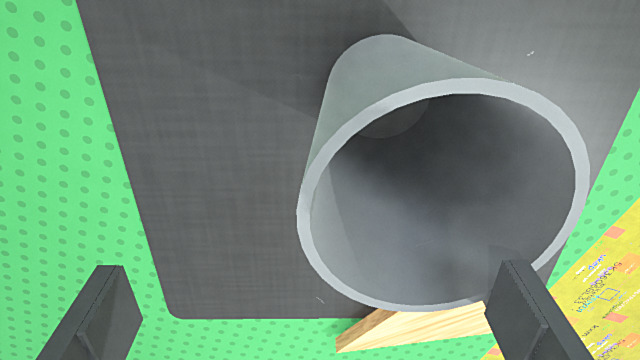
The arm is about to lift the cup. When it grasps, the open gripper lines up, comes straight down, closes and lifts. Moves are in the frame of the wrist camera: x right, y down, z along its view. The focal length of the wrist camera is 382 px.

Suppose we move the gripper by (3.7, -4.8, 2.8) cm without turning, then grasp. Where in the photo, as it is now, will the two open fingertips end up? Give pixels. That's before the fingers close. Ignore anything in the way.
(271, 141) and (557, 138)

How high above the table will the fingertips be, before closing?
5.6 cm

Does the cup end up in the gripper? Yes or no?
Yes
